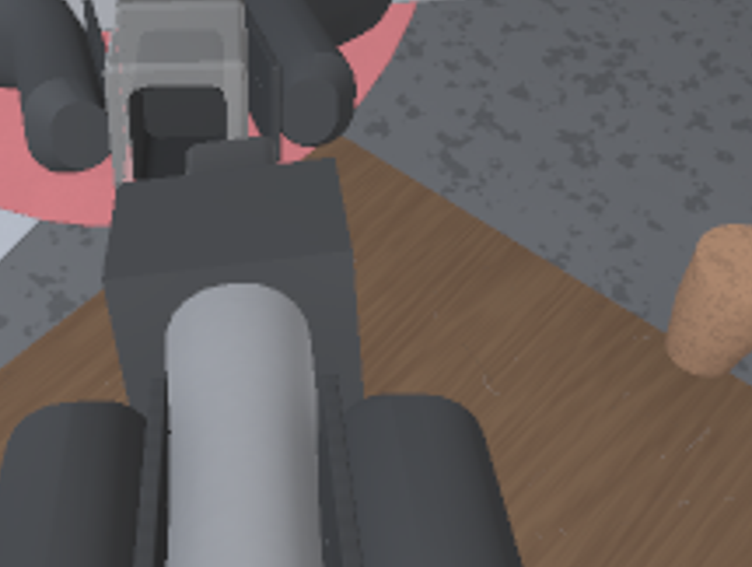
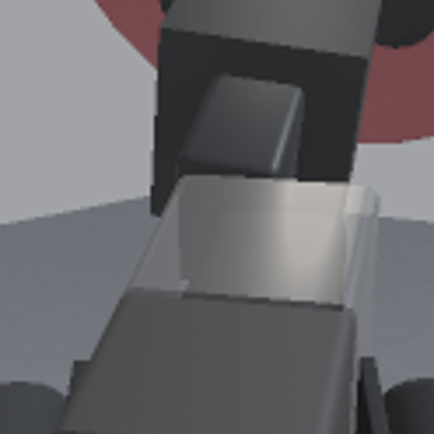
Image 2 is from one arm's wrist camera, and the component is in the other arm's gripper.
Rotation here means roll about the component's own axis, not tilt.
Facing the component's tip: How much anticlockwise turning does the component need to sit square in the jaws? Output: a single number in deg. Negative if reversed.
+6

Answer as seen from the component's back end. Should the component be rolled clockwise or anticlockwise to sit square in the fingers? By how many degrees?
clockwise, 6 degrees
